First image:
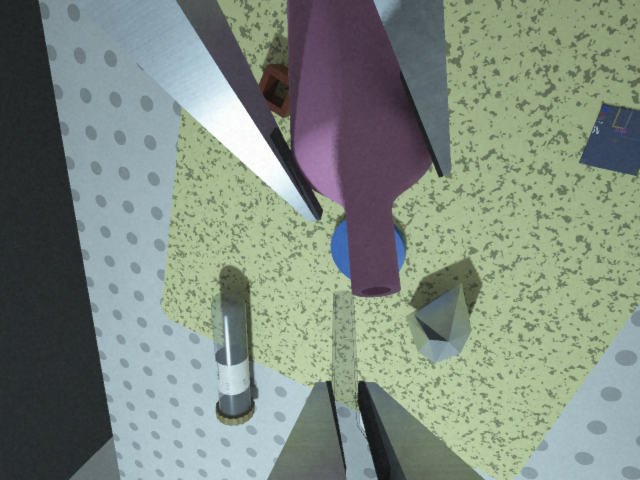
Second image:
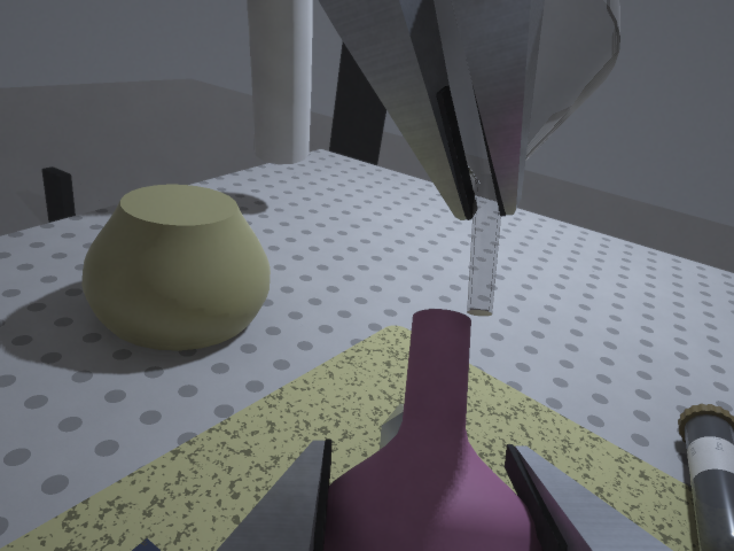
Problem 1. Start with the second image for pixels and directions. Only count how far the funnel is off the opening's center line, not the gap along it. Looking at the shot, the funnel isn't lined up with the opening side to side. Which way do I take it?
Left
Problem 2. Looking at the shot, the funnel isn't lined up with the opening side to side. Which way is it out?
Right
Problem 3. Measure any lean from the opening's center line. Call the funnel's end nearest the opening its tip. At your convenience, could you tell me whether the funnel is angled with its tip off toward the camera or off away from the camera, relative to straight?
Away
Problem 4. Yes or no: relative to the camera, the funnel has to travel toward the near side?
No
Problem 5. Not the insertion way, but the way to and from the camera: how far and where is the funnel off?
4.2 mm too close to the camera
